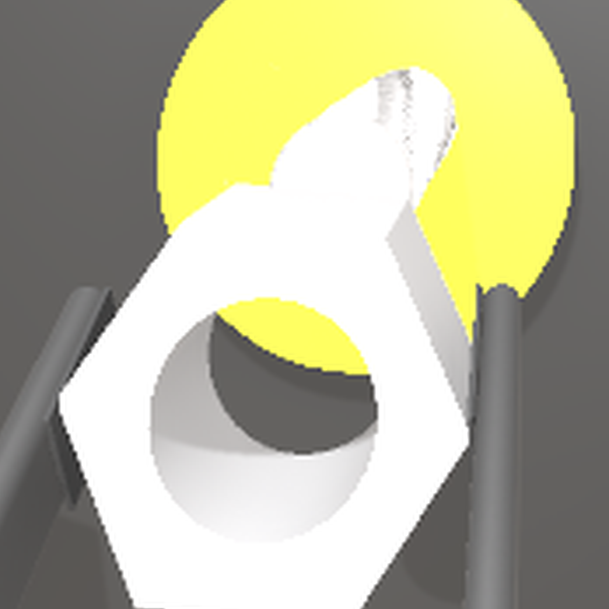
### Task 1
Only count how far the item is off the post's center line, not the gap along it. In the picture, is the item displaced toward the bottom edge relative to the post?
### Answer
Yes
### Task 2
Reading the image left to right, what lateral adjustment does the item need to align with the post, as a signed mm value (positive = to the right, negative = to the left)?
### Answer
-2.3 mm
